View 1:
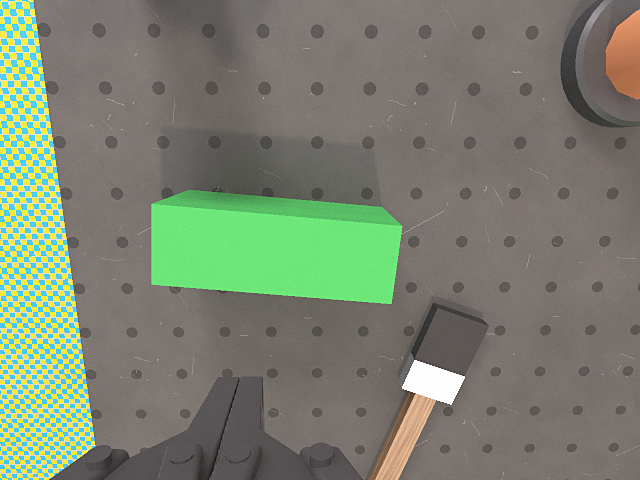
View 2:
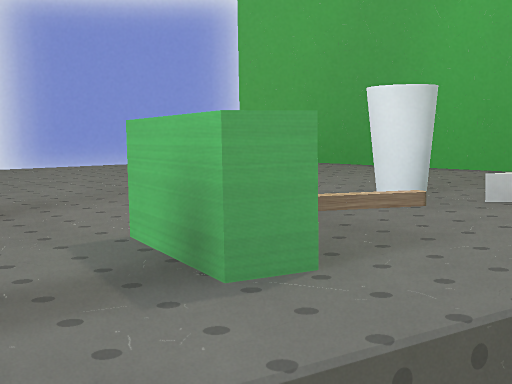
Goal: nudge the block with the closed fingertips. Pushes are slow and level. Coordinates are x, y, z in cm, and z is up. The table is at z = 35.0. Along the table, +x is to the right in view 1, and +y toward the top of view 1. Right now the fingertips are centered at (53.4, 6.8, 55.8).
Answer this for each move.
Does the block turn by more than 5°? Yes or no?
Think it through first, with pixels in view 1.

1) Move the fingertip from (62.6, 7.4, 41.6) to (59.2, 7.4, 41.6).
Center of mass: (280, 241)
Path: (436, 253) to (380, 253)
The line of the push goes through the center of mass.
That leaves almost no lever to turn it.
Answer: No
